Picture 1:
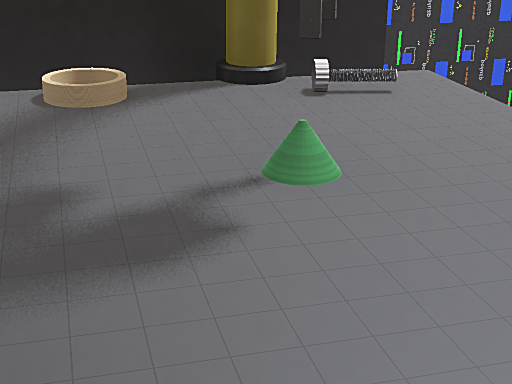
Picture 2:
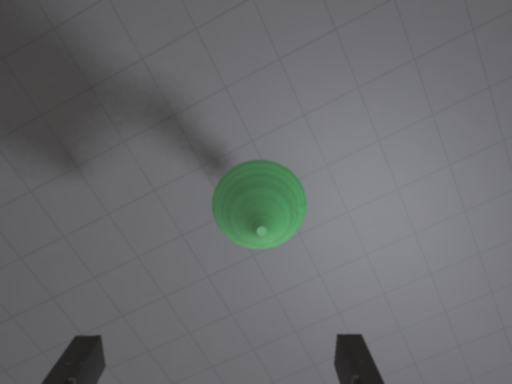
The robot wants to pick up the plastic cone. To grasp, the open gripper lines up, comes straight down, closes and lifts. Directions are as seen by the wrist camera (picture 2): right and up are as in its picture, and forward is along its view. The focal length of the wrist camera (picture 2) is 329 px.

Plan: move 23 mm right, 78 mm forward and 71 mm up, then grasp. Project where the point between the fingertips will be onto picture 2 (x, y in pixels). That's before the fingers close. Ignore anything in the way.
(272, 169)

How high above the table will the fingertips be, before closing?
28 mm

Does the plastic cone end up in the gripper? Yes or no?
No

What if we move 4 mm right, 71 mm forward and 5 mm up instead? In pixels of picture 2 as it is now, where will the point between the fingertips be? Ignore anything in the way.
(241, 281)

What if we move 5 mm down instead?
(220, 362)

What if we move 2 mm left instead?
(214, 349)

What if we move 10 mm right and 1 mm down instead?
(248, 353)
